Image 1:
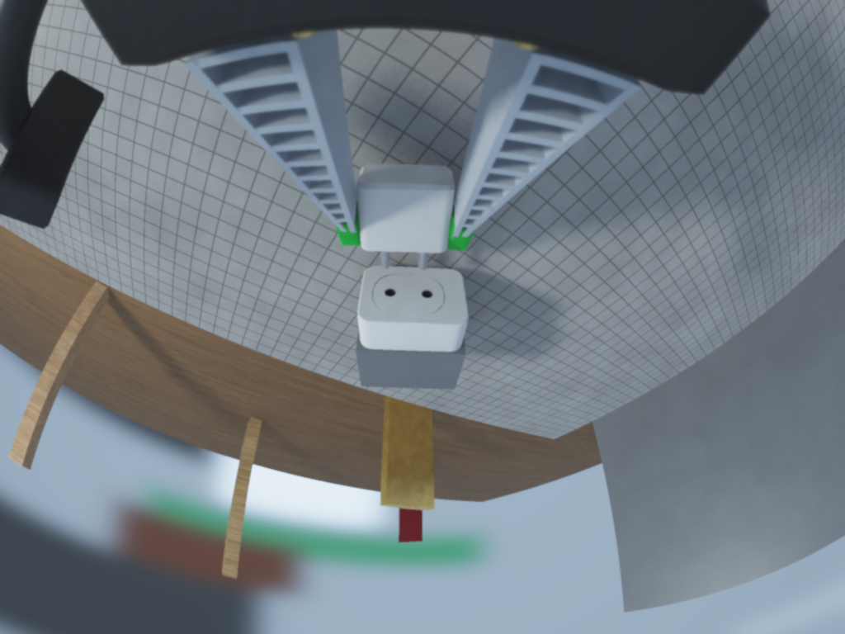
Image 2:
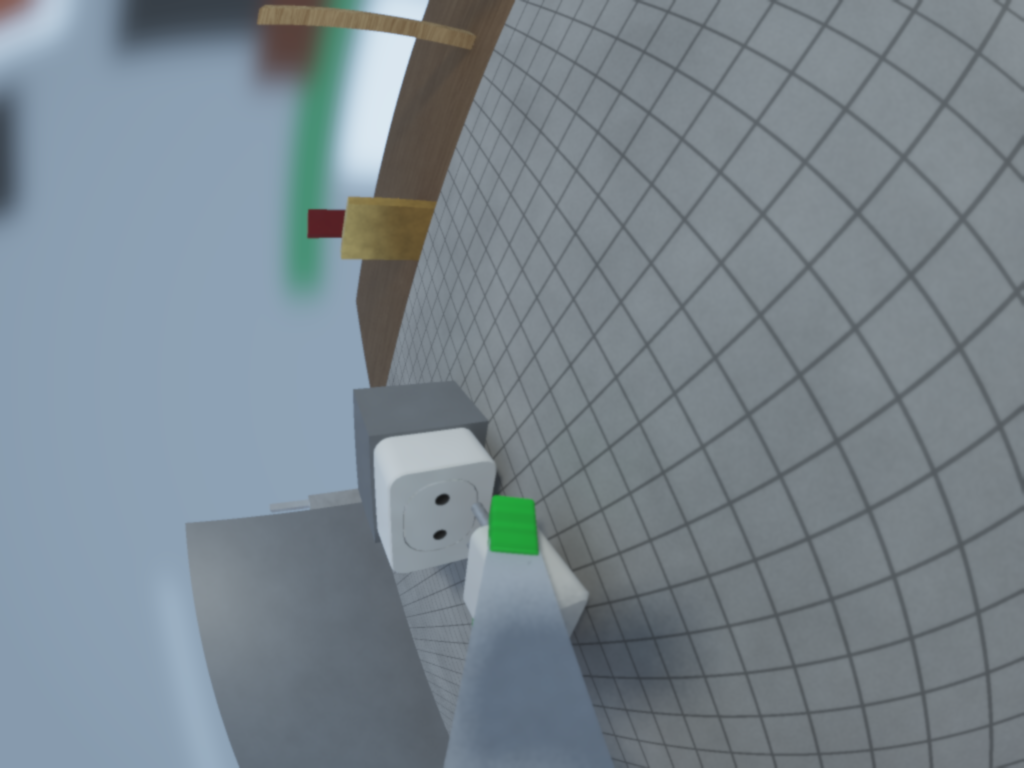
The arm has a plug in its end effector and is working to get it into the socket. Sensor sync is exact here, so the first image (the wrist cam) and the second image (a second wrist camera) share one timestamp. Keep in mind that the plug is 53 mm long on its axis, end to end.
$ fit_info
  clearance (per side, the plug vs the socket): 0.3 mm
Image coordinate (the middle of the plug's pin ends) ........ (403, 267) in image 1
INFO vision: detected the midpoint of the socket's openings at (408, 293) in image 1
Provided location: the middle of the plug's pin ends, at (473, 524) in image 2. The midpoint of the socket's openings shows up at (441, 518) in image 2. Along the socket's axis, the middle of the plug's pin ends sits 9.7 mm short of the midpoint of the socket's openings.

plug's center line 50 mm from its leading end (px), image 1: (405, 180)
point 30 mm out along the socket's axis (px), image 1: (411, 246)
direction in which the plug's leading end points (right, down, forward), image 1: [-0.04, 0.63, 0.77]
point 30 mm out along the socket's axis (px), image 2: (473, 577)
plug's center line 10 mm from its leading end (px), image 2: (484, 543)
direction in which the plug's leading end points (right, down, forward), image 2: [-0.44, -0.42, 0.80]
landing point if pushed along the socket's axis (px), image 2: (463, 507)
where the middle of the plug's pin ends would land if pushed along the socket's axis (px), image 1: (403, 281)
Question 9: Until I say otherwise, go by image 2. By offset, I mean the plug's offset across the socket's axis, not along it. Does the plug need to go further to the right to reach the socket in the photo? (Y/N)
N
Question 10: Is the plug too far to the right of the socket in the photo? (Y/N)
Y
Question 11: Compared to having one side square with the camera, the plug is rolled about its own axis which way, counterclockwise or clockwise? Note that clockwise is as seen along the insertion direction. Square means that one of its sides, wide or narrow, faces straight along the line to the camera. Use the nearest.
clockwise
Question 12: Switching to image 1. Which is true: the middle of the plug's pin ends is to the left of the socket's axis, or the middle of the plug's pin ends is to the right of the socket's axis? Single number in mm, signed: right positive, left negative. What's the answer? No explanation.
-3.2
